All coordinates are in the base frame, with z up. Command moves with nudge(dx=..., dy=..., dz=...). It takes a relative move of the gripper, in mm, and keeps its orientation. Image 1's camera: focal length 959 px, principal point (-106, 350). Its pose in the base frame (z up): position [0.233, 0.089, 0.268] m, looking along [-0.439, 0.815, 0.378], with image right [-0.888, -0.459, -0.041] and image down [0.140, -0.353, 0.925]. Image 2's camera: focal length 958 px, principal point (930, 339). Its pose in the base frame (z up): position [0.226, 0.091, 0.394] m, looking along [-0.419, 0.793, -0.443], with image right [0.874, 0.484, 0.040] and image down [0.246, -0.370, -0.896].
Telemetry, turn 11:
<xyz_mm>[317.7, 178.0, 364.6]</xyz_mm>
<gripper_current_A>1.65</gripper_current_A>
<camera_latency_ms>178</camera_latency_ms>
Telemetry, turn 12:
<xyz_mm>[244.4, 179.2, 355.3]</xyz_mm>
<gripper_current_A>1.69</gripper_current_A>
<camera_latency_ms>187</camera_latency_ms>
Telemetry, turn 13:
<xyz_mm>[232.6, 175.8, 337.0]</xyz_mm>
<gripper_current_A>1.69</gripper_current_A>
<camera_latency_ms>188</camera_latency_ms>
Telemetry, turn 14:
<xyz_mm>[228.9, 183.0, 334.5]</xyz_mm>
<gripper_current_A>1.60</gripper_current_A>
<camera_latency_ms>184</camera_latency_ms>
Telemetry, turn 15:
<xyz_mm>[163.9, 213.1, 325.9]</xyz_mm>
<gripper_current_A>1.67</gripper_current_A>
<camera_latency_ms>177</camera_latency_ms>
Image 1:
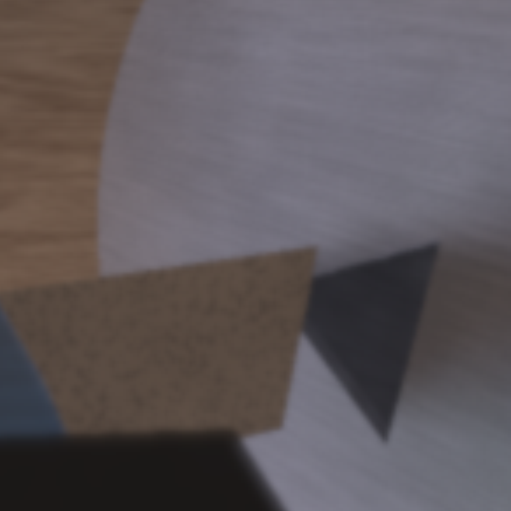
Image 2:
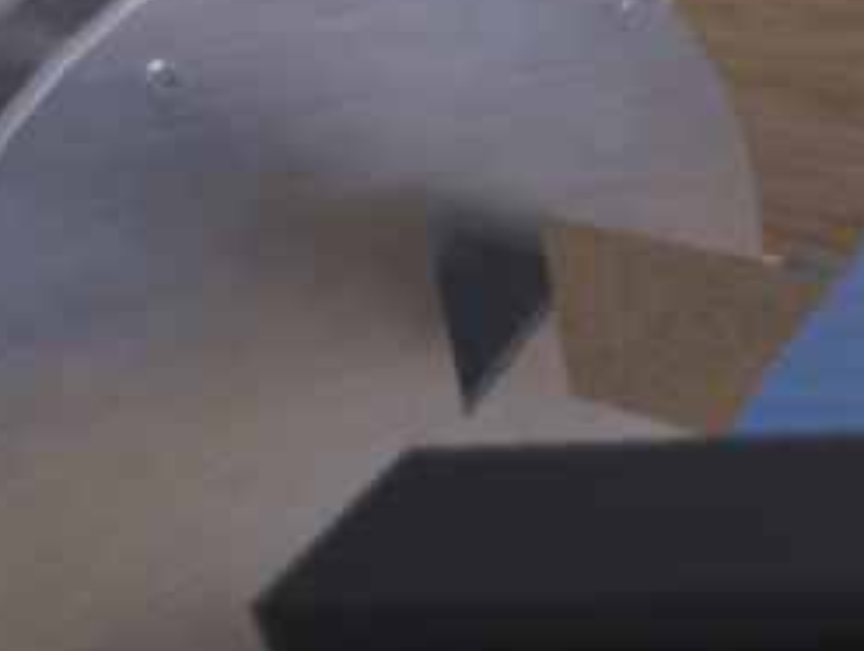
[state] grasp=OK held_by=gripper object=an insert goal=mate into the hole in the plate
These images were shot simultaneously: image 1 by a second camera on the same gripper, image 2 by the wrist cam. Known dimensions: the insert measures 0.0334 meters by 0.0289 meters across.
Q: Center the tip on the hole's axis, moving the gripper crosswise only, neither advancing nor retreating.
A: nudge(dx=0.5, dy=-10.7, dz=-1.7)

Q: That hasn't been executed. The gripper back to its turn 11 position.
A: nudge(dx=153.8, dy=-35.1, dz=38.7)

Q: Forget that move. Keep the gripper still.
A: nudge(dx=0.0, dy=0.0, dz=0.0)

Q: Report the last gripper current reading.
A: 1.67 A
